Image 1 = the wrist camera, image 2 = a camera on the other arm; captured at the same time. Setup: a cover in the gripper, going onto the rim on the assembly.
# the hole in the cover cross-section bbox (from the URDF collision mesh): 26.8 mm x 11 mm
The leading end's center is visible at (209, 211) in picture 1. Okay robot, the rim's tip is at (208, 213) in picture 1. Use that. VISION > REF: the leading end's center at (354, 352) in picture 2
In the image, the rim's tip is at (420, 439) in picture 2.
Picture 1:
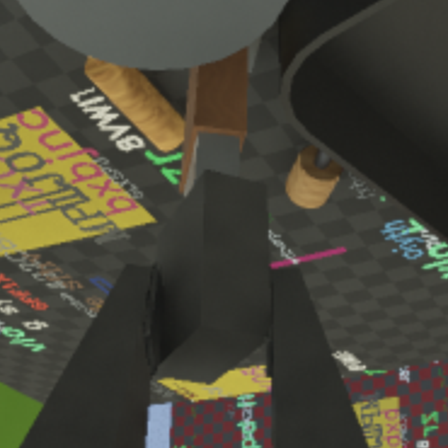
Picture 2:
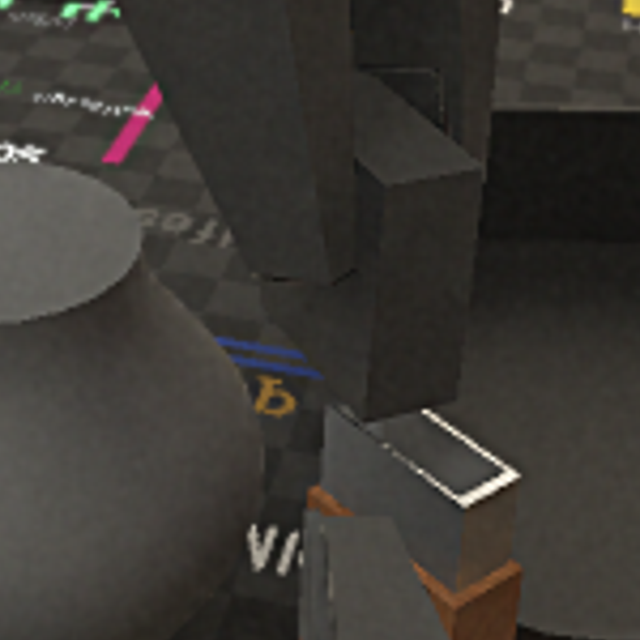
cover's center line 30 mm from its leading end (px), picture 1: (206, 339)
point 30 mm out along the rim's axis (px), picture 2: (438, 240)
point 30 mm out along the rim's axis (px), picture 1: (202, 330)
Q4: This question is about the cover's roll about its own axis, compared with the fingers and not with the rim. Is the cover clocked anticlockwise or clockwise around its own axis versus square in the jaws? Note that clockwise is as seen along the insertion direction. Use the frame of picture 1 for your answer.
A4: clockwise
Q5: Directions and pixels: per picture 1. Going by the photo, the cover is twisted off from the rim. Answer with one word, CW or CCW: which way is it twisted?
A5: CW
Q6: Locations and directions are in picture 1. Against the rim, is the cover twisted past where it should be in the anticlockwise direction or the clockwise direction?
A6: clockwise
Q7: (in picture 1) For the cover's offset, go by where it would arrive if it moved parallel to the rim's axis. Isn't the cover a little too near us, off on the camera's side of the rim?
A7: Yes
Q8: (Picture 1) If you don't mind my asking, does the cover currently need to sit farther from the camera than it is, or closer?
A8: farther
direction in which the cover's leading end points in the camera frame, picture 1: [-0.04, -0.72, 0.69]
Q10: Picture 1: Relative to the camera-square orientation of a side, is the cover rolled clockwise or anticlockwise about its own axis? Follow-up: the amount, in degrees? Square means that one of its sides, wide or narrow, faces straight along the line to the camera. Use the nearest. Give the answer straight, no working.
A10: clockwise, 21.4 degrees
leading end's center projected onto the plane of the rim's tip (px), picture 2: (350, 396)
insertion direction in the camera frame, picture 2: [-0.03, 0.92, 0.40]
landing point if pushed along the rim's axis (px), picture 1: (210, 184)
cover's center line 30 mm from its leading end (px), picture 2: (372, 151)
